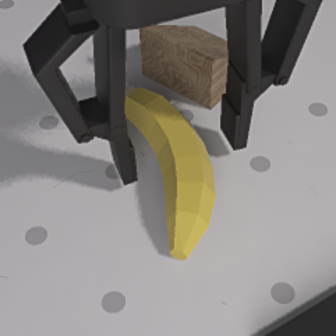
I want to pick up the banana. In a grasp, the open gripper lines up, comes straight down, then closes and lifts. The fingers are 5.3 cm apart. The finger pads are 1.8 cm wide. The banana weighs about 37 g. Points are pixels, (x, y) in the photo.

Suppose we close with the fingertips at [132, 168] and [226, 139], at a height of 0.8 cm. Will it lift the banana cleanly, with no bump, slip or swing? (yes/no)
yes
